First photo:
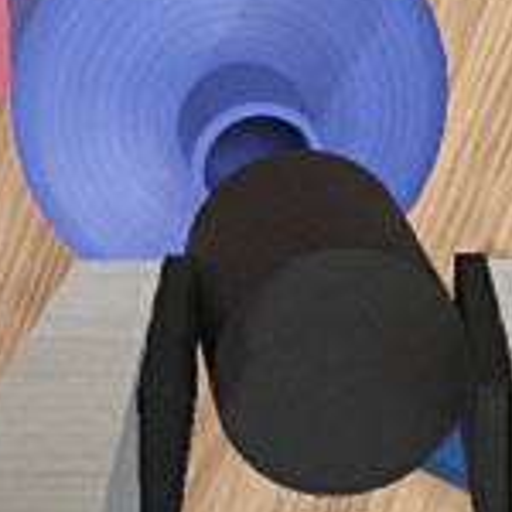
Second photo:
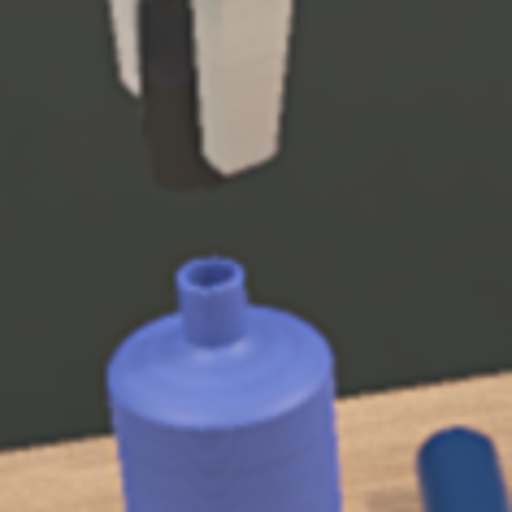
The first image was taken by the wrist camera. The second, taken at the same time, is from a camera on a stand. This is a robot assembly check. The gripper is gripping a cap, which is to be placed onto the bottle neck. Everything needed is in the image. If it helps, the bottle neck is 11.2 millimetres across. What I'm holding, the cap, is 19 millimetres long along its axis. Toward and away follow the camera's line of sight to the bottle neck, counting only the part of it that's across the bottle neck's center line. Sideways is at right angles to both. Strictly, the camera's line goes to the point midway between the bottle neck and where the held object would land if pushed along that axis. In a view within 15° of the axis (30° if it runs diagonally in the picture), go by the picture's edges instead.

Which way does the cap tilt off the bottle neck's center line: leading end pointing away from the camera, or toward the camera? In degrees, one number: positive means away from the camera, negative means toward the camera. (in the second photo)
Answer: 0.1
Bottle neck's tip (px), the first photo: [259, 169]
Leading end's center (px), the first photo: [297, 257]
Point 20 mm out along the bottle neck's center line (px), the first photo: [296, 263]
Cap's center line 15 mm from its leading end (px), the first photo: [332, 346]
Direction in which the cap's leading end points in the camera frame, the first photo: [-0.13, -0.16, 0.98]
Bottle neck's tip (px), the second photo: [209, 274]
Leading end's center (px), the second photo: [196, 169]
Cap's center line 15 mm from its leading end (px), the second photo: [187, 89]
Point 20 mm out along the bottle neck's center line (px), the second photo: [199, 170]
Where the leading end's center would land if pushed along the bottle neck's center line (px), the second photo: [207, 275]
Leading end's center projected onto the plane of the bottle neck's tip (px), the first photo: [259, 163]
